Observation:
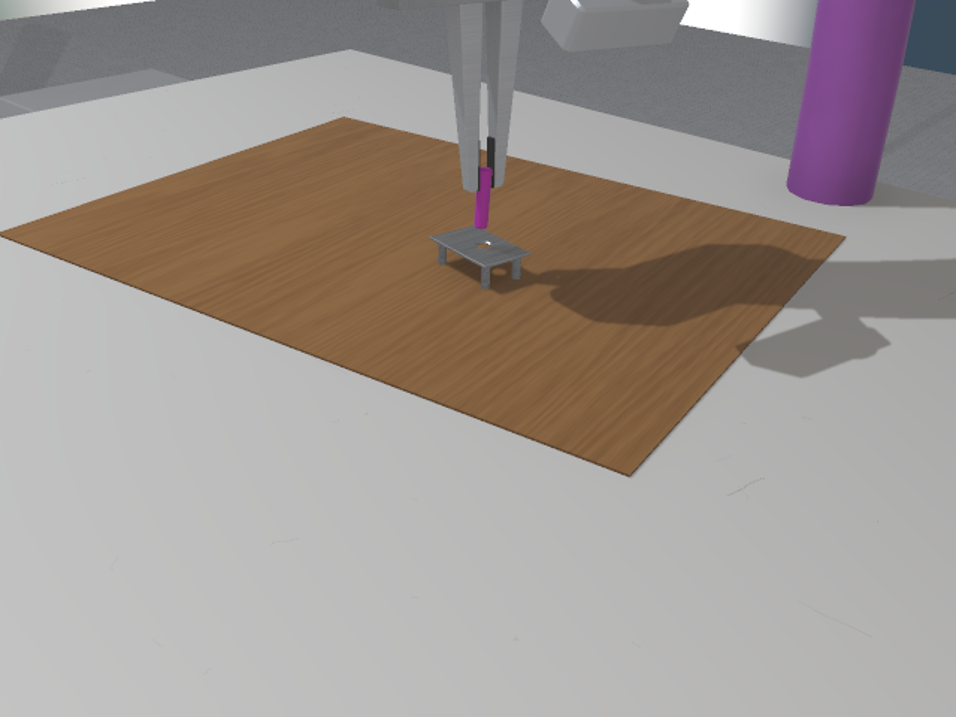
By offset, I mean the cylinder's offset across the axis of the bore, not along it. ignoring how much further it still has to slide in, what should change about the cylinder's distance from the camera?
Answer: make it farther
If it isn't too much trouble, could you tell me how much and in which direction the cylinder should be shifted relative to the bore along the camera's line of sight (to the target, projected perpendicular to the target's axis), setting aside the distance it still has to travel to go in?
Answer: 4.2 mm away from the camera
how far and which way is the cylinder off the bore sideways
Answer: 2.4 mm left
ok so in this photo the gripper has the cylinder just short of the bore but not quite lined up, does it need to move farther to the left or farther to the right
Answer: farther to the right
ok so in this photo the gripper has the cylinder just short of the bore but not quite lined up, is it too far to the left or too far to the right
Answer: too far to the left
